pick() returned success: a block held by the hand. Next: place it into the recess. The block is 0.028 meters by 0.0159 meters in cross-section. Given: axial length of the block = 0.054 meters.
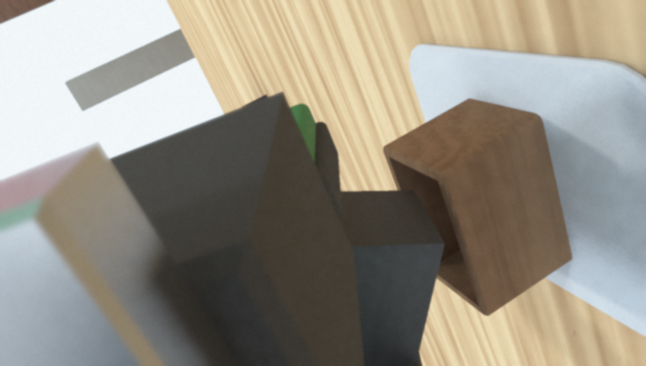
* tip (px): (414, 279)
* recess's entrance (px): (433, 230)
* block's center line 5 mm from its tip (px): (388, 280)
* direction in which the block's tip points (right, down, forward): [0.99, -0.01, 0.17]
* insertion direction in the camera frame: [0.85, -0.48, 0.21]
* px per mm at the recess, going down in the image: 5.1
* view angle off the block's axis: 71°
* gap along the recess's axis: 10.3 mm
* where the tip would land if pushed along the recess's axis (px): (460, 250)
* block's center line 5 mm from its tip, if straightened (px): (392, 293)
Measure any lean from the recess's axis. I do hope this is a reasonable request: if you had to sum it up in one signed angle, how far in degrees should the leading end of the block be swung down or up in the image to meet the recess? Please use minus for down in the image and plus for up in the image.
+28°
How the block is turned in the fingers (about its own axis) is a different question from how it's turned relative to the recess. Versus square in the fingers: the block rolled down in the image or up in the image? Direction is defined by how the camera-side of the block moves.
down
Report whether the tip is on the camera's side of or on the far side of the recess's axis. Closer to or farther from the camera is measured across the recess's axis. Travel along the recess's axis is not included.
camera's side
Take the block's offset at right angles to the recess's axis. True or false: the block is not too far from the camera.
True
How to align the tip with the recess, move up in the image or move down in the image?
up
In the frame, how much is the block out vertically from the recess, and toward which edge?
5.8 mm, toward the bottom edge
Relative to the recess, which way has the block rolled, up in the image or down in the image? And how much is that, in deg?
down, 11°
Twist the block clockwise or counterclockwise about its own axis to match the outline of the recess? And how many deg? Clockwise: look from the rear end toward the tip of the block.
counterclockwise, 11°
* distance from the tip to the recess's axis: 8.6 mm
